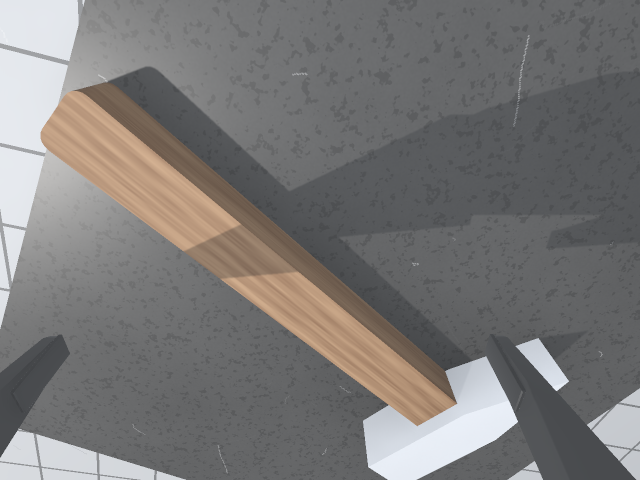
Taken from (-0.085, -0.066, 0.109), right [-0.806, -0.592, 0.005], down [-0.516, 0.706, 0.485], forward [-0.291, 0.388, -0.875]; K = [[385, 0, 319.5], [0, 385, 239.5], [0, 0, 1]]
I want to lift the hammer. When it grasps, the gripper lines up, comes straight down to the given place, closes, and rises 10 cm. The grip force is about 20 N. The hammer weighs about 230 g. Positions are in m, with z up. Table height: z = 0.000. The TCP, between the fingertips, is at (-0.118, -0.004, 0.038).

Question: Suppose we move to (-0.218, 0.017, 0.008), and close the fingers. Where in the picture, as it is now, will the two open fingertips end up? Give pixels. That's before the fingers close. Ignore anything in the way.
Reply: (332, 428) and (583, 427)

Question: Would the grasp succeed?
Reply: Yes.
